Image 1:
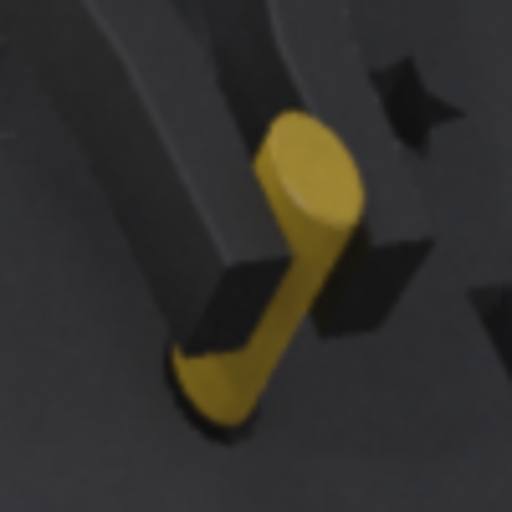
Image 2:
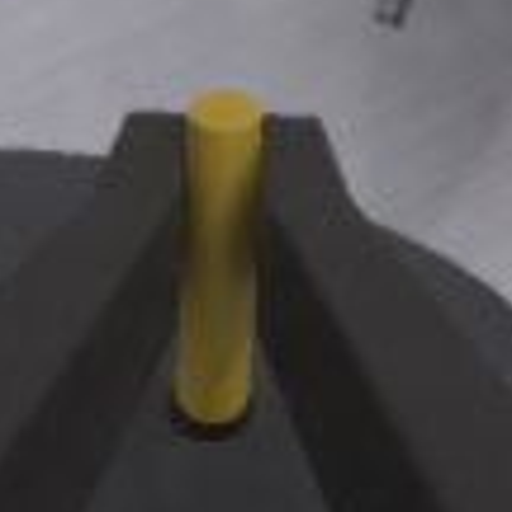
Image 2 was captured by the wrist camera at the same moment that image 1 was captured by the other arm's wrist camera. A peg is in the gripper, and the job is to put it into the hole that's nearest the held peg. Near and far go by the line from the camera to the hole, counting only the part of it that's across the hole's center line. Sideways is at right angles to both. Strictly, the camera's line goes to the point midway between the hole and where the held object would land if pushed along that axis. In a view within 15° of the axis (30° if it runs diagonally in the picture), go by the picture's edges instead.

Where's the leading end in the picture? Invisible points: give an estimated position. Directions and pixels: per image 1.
[211, 372]
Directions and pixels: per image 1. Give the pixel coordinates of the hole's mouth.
[211, 384]
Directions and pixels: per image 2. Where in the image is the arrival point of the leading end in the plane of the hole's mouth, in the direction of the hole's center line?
[212, 410]
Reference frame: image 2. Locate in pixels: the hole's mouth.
[208, 408]
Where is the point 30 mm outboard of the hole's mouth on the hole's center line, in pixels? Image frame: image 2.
[217, 176]
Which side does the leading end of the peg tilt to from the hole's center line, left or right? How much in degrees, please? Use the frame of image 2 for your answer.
0°
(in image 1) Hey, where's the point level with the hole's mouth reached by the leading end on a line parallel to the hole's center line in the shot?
[206, 381]
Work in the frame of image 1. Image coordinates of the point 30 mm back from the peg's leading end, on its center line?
[295, 209]
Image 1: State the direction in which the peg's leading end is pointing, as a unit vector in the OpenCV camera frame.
[-0.22, 0.59, 0.78]
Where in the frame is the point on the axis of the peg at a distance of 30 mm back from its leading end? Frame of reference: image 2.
[222, 162]
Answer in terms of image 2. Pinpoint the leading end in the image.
[212, 396]
